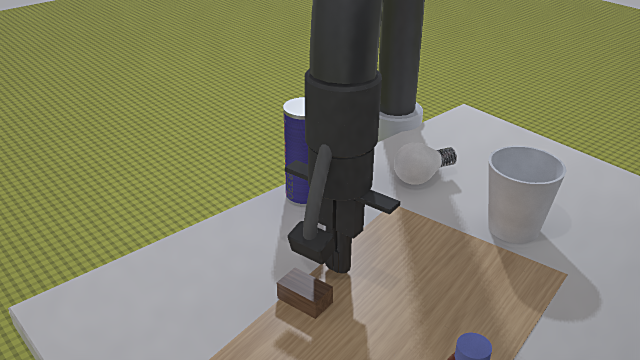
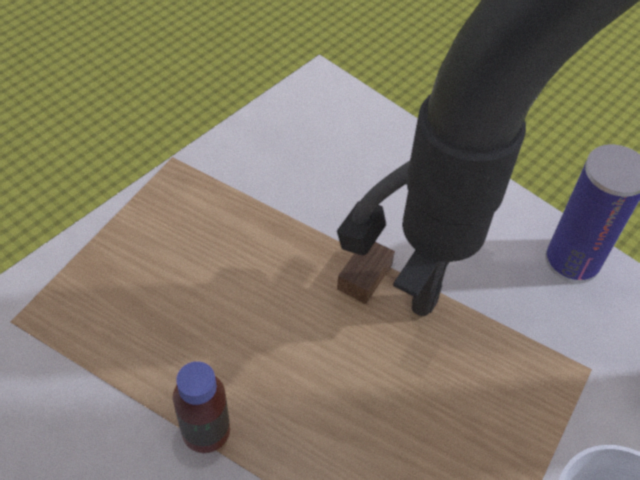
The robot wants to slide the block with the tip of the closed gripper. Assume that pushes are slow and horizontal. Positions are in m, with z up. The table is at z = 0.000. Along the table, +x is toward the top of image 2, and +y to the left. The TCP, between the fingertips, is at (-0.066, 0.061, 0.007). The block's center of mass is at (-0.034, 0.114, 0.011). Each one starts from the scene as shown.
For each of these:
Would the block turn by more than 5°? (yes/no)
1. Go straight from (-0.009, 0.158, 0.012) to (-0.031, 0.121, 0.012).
no
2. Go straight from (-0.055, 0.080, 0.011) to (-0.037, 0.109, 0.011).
no
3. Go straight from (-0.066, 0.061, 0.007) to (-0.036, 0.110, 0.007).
no
